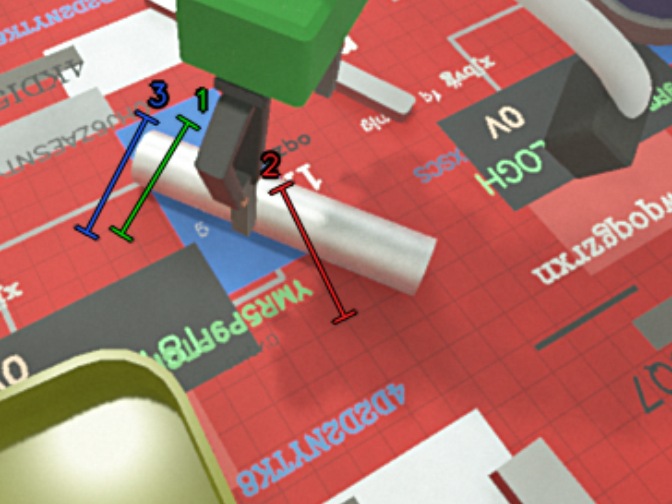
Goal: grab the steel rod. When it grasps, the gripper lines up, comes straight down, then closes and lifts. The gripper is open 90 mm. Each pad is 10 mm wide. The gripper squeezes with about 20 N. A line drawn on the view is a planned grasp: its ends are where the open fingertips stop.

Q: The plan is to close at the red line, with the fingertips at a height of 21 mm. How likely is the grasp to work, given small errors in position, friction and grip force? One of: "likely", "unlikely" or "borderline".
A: unlikely
